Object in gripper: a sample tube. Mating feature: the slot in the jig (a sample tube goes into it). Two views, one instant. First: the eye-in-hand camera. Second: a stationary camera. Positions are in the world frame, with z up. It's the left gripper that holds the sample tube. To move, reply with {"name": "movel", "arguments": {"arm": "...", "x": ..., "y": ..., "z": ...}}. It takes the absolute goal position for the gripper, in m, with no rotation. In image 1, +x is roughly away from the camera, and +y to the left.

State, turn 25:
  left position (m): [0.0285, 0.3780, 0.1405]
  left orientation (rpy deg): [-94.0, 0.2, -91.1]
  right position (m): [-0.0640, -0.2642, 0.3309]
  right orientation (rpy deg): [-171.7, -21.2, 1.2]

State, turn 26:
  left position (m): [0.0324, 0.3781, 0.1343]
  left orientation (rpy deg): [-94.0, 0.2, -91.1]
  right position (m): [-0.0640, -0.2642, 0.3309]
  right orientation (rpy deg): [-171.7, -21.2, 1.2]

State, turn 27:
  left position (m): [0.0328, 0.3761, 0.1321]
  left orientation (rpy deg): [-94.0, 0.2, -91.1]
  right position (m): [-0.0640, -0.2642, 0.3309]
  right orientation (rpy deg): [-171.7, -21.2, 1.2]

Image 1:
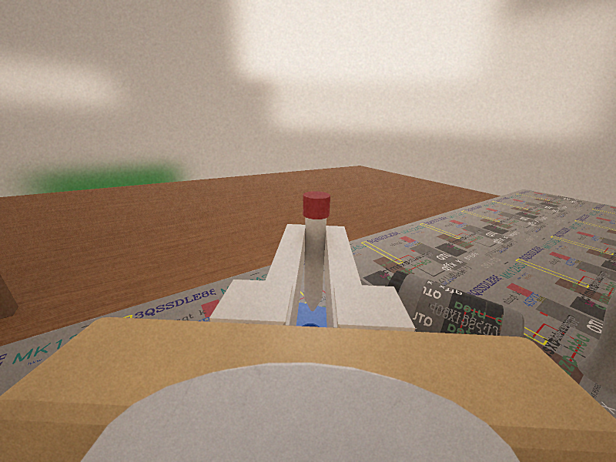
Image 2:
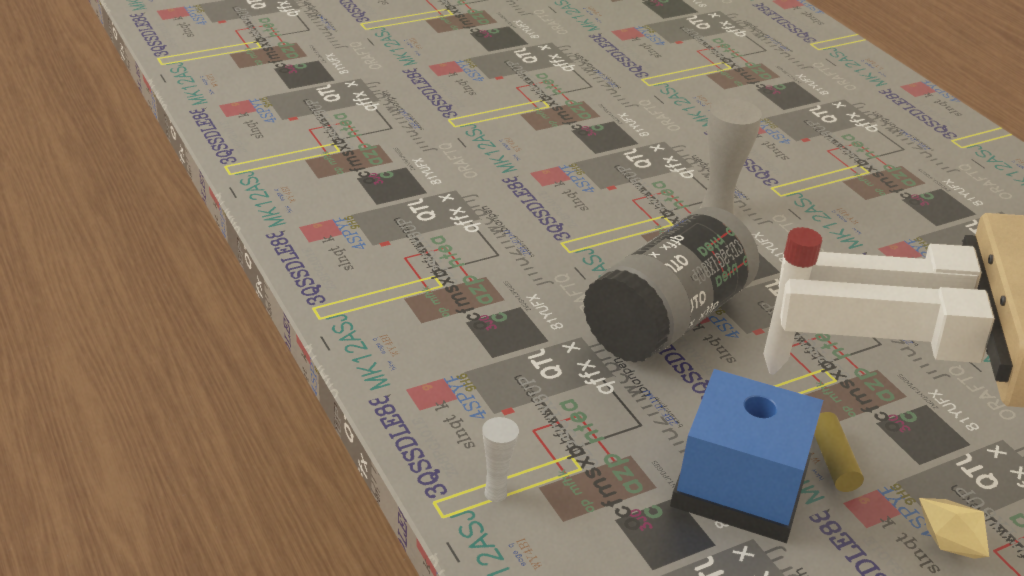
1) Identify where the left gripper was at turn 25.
[0.0285, 0.3780, 0.1405]
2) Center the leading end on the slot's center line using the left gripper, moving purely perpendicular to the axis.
{"name": "movel", "arguments": {"arm": "left", "x": 0.0346, "y": 0.3768, "z": 0.1321}}
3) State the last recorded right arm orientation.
[-171.7, -21.2, 1.2]
